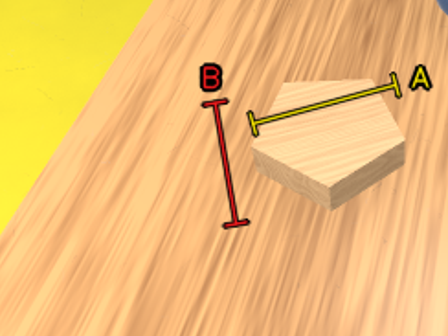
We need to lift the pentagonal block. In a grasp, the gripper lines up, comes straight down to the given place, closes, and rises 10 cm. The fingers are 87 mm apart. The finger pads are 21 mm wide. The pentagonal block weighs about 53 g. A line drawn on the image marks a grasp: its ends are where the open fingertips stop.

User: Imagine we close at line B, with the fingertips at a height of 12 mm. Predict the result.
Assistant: The fingers miss it, and close on air.
